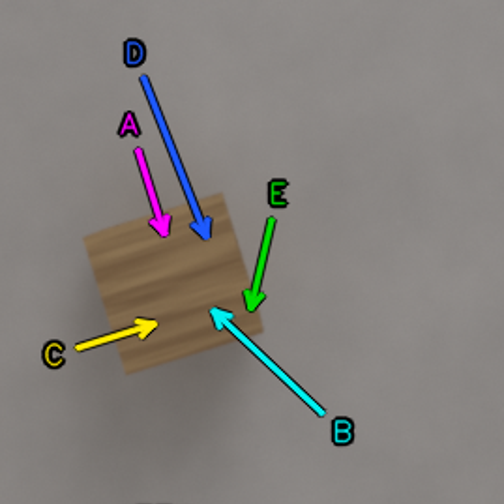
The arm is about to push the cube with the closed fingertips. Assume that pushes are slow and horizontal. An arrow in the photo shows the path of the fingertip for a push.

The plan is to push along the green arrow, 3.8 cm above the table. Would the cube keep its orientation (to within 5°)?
No.
